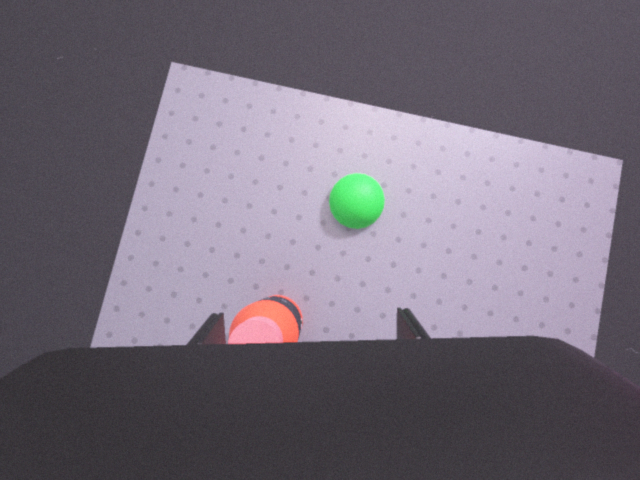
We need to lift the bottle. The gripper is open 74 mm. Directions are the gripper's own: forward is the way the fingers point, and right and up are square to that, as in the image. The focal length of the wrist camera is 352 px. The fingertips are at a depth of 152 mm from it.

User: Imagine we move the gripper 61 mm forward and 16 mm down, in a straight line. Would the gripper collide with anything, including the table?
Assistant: Yes.
